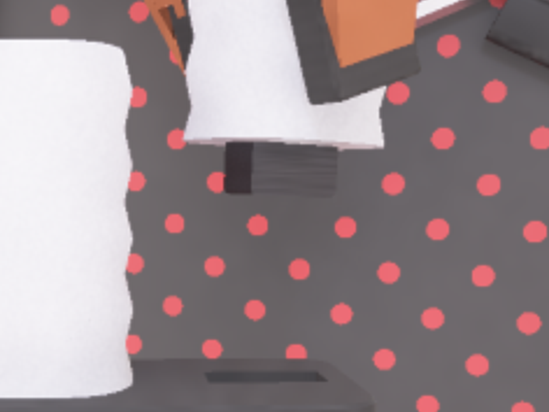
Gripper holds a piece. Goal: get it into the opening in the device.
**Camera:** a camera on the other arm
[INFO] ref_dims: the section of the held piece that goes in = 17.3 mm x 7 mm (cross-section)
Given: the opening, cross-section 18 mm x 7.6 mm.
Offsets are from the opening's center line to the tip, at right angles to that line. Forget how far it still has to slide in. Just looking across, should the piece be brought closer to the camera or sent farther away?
closer
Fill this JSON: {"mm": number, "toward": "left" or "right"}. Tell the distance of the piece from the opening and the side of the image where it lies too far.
{"mm": 1.9, "toward": "right"}
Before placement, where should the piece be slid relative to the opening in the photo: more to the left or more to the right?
It should be slid more to the left.
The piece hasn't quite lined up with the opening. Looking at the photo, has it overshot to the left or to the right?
It has overshot to the right.
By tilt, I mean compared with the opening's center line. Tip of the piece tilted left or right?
Left
